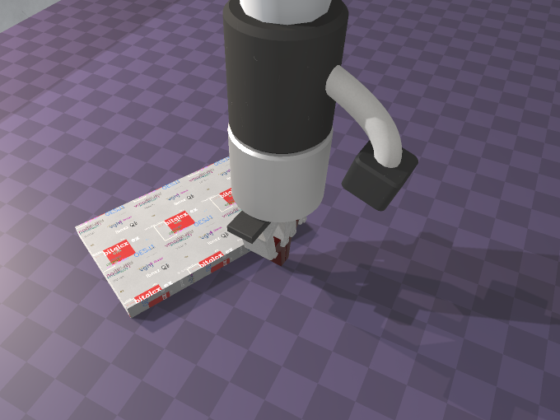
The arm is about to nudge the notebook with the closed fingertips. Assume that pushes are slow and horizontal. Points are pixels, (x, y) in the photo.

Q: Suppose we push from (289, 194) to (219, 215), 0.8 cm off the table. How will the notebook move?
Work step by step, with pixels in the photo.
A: In the photo, it goes mostly left.
The center of mass is at (185, 227).
The push's line passes through the center of mass.
Pushing left, through the center of mass, slides it with almost no turn.
Answer: It slides along with almost no turn.
